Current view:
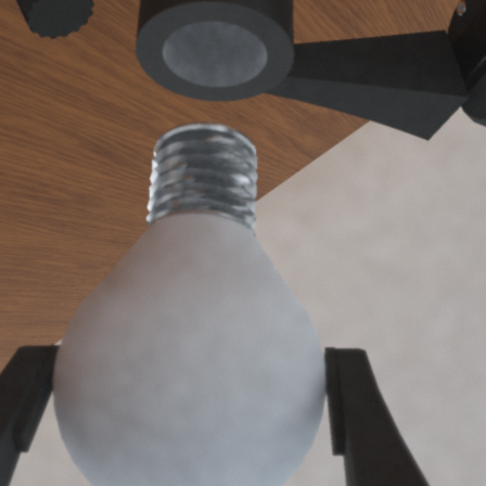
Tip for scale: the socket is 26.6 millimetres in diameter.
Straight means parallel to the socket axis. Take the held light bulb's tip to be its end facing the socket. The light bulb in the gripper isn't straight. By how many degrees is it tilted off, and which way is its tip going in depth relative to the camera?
4.6°, tip away from the camera
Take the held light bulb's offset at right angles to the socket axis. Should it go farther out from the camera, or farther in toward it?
Farther in toward the camera, 6 mm.
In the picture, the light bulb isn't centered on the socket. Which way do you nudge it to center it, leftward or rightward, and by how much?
Rightward, 1 mm
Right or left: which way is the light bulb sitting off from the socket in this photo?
left
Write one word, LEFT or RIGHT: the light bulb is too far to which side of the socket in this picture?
LEFT
